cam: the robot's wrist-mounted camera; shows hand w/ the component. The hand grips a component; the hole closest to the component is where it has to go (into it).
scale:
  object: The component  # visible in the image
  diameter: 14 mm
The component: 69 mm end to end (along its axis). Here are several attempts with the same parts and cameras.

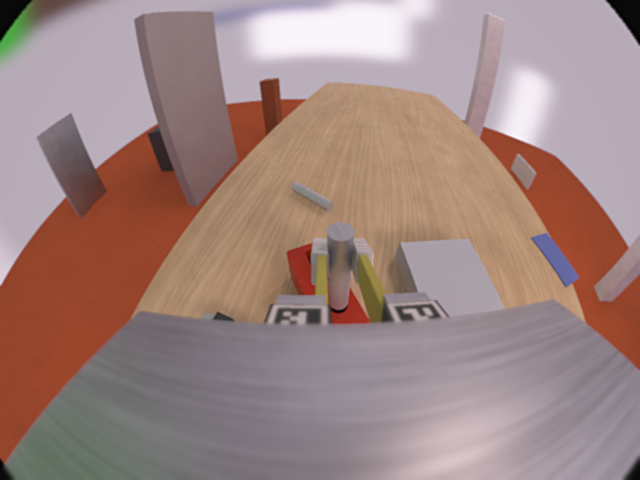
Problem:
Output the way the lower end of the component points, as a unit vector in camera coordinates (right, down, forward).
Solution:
[0.05, 0.68, 0.73]

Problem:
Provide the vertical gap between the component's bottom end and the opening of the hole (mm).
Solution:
5 mm

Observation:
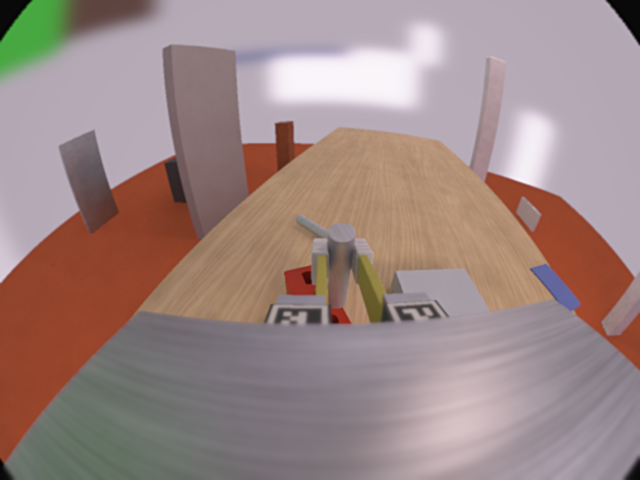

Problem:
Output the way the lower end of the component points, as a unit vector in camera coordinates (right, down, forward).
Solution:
[0.02, 0.66, 0.75]

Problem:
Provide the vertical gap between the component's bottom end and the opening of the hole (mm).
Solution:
16 mm

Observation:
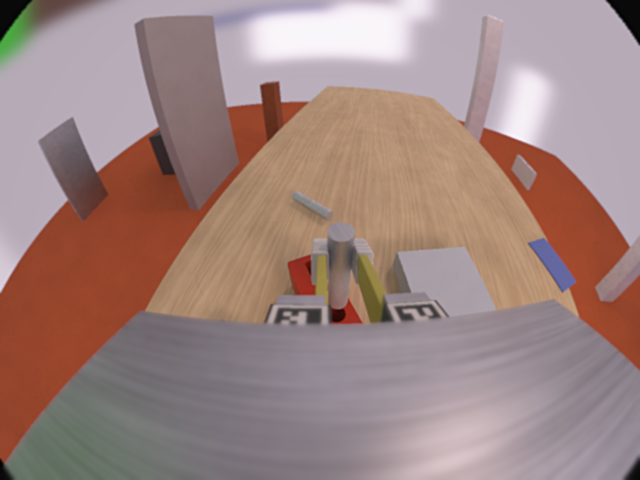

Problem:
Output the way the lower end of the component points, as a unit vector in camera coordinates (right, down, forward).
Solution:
[0.04, 0.67, 0.74]

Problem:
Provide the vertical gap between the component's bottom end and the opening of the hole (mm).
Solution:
18 mm

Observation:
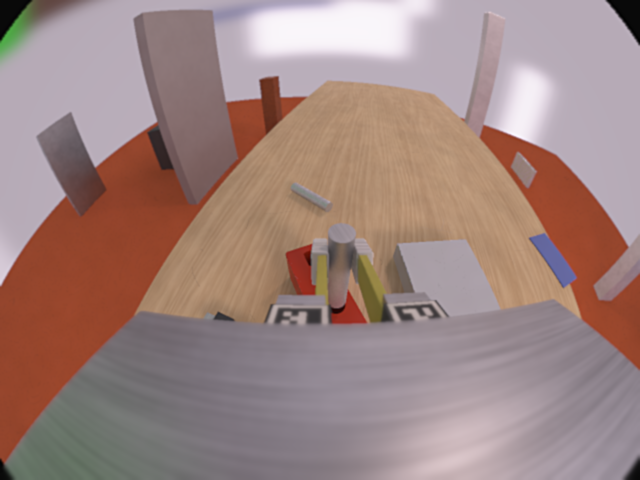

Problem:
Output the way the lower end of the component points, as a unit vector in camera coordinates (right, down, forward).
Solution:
[0.02, 0.65, 0.76]

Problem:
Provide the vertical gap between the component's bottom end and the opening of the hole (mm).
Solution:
9 mm

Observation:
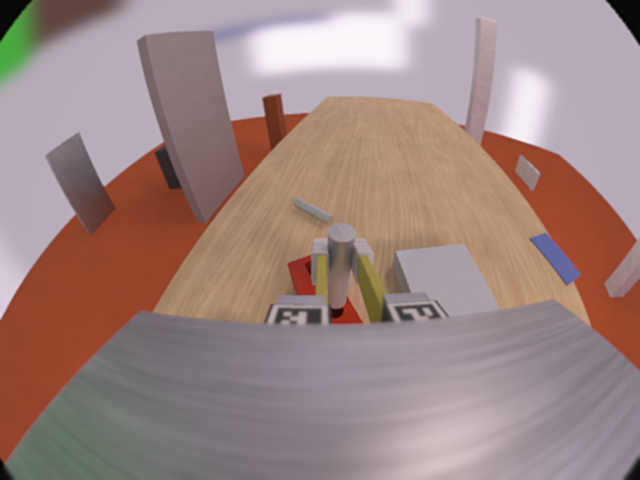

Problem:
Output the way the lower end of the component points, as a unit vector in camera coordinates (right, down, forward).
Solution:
[0.02, 0.66, 0.75]

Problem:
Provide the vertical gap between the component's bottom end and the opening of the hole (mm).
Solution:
20 mm

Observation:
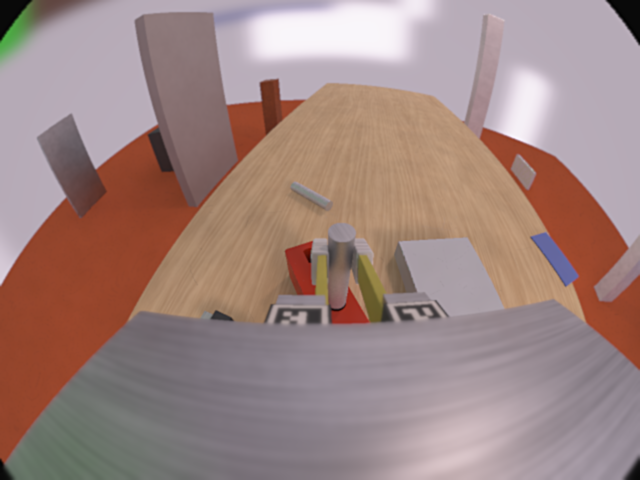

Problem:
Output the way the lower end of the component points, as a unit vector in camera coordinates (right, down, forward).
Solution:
[0.02, 0.66, 0.75]

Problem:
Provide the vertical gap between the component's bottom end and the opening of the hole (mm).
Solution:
4 mm

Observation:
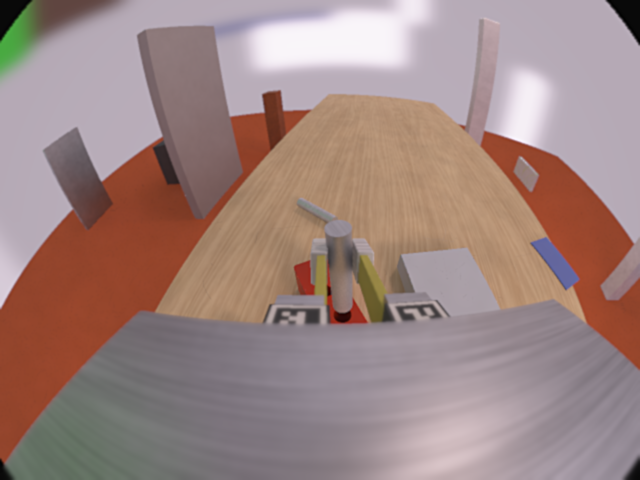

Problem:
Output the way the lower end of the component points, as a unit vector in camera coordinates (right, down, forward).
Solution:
[0.11, 0.73, 0.68]

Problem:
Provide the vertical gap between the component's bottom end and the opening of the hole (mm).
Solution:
23 mm

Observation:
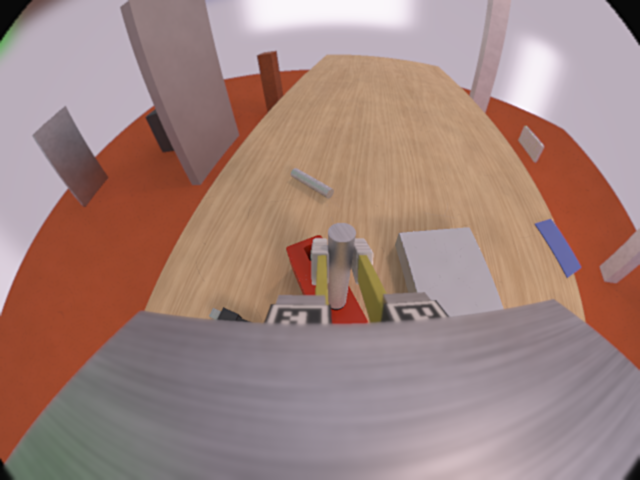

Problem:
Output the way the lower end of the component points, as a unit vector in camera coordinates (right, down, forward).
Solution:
[0.02, 0.66, 0.75]

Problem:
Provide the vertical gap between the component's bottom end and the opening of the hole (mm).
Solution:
12 mm
